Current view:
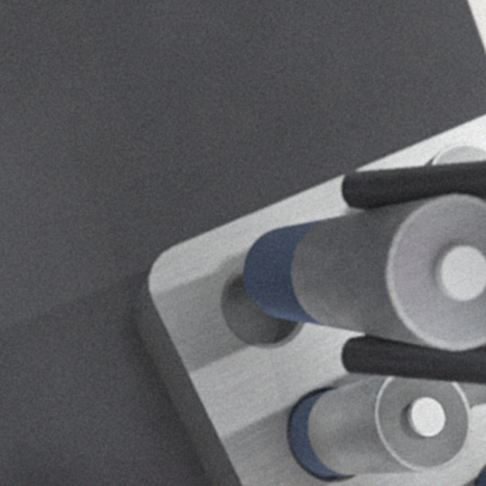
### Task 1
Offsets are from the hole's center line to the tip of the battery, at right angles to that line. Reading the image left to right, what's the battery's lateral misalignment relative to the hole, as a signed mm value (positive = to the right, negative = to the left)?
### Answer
-3.8 mm
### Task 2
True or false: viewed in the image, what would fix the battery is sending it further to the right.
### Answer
True
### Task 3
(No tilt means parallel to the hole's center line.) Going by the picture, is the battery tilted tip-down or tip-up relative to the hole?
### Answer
tip-up
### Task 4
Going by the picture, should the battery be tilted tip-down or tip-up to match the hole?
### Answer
tip-down
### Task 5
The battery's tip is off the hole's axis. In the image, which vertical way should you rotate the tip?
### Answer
Down
